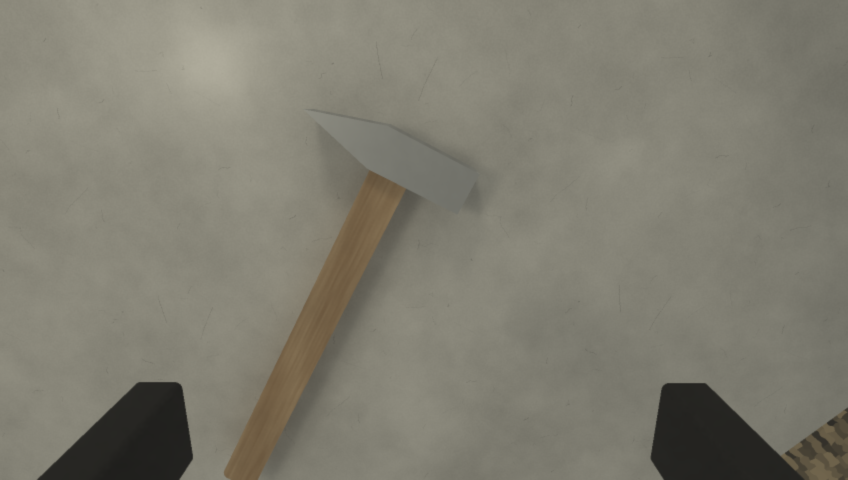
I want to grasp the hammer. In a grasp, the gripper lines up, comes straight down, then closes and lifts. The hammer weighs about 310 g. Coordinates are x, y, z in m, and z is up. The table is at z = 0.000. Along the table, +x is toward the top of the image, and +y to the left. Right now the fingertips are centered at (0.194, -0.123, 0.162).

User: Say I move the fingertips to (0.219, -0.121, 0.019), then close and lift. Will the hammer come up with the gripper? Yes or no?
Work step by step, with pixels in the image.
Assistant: Open fingertips: (317, 191) and (519, 192)
Their height above the table: 0.019 m
Way in: clear.
The fingers overlap it by 0.004 m from their tips.
They meet a corner or a slope.
That's too steep for friction to hold.
Answer: No

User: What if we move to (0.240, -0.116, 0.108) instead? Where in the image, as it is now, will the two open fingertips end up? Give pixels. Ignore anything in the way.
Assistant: (228, 173) and (563, 174)

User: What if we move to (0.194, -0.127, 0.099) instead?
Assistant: (287, 303) and (577, 304)

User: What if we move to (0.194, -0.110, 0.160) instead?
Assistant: (130, 416) and (589, 417)

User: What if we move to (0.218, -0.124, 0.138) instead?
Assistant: (224, 276) and (623, 277)
